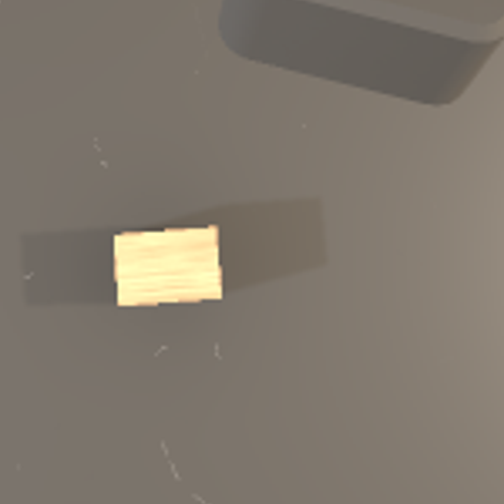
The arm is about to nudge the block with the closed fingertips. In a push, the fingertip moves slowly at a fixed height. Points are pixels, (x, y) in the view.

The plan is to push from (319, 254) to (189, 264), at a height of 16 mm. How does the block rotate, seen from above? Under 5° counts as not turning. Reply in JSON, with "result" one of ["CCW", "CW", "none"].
{"result": "none"}
